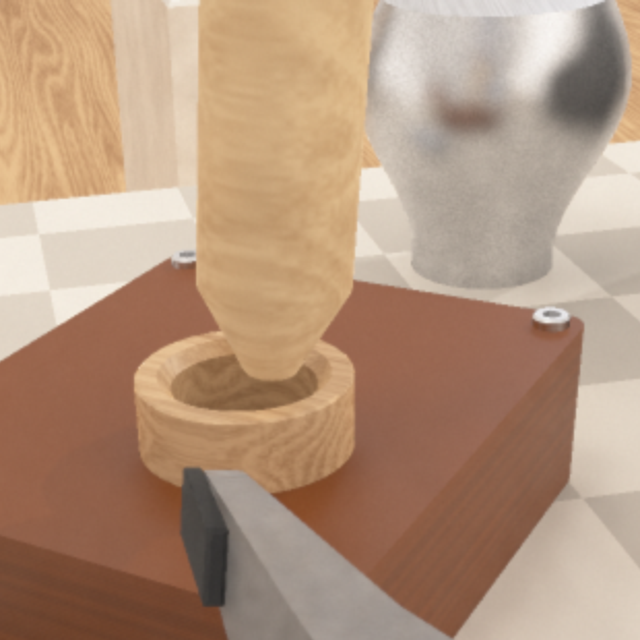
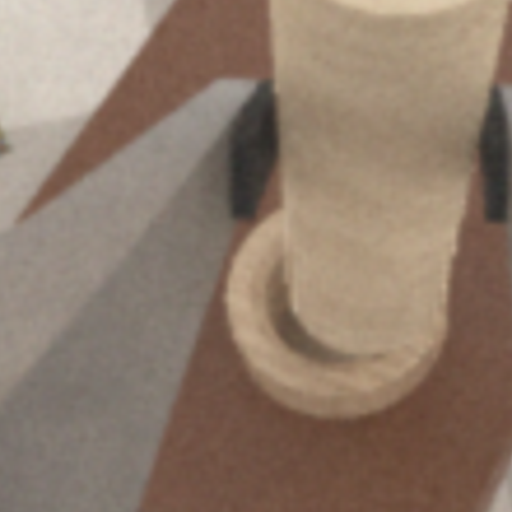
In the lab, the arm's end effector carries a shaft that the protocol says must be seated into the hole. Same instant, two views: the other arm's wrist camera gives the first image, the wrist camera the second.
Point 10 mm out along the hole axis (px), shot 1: (241, 309)
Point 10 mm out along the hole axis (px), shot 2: (334, 263)
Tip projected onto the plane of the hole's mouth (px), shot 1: (271, 385)
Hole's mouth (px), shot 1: (243, 372)
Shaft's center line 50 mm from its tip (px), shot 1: (285, 7)
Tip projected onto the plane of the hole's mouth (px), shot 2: (365, 318)

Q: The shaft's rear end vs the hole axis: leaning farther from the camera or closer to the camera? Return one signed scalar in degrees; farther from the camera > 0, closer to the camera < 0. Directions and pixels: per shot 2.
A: -1.2

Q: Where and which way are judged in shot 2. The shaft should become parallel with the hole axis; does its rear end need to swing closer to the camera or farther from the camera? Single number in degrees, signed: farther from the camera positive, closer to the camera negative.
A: +1.2
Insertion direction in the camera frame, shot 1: [0.05, 0.86, 0.51]
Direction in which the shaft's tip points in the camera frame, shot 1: [-0.02, 0.85, 0.53]

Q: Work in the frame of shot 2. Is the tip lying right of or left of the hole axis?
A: Right

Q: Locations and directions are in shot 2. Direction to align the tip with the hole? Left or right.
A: Left

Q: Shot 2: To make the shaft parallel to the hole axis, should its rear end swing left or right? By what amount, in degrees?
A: Left, 3.7°
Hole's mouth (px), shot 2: (338, 289)

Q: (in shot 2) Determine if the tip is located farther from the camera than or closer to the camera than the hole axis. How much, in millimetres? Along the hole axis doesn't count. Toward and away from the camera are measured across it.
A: Closer, 5.4 mm

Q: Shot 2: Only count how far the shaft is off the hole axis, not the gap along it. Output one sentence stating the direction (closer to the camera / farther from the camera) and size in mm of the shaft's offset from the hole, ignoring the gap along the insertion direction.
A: The shaft is 5.4 mm closer to the camera.
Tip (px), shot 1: (270, 368)
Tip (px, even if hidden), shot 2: (365, 312)
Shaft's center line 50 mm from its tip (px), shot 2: (376, 166)

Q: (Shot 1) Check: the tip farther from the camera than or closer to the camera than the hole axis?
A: Closer

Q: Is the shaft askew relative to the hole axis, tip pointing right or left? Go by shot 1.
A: Left

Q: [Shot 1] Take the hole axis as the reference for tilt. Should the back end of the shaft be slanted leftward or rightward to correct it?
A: It should be slanted leftward.
